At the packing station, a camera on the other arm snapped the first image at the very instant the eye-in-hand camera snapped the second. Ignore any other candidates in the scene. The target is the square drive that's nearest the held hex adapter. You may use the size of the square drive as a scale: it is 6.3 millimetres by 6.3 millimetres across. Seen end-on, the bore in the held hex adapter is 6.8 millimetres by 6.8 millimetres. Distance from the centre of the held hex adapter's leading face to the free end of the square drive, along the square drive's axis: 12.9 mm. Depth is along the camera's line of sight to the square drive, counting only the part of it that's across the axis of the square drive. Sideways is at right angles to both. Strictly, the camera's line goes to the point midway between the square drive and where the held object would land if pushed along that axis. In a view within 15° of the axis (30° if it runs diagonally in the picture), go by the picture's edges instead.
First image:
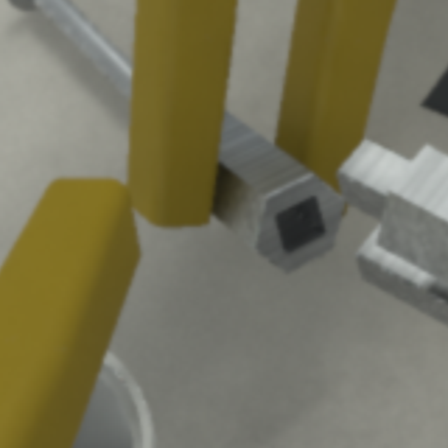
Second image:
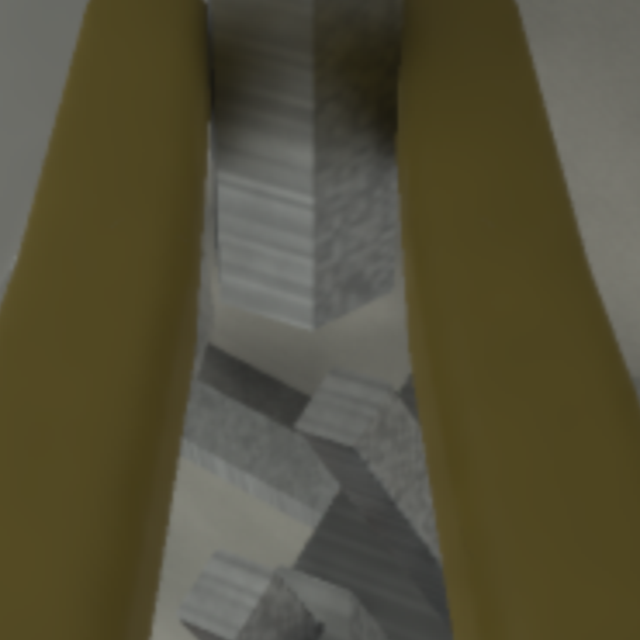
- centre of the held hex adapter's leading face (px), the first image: [300, 224]
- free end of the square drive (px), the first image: [372, 249]
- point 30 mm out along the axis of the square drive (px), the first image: [197, 155]
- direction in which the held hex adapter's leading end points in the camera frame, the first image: [0.59, 0.39, -0.71]
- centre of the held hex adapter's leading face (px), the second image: [302, 267]
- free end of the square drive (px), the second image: [343, 405]
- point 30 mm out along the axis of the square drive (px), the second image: [169, 167]
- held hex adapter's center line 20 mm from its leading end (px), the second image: [302, 54]
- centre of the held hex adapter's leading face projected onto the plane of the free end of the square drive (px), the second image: [369, 364]
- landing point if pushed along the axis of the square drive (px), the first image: [376, 266]
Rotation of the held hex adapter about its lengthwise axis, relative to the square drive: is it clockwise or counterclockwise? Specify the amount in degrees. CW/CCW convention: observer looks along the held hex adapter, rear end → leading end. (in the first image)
counterclockwise, 12°
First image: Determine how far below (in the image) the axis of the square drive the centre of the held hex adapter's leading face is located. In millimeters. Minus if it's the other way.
1.7
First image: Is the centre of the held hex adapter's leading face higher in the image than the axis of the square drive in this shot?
no
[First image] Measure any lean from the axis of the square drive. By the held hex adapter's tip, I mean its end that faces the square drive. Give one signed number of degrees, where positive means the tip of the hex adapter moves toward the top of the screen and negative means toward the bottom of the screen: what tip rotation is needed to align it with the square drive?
6
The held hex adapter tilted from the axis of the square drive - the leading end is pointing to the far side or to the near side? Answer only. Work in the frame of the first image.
near side
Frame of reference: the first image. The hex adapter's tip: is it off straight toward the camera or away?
Toward, by 26°.
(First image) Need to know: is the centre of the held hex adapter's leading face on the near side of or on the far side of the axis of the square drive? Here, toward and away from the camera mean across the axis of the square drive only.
far side
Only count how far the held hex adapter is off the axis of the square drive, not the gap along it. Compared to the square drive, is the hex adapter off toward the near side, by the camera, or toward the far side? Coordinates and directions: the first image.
Toward the far side, 3.8 mm.
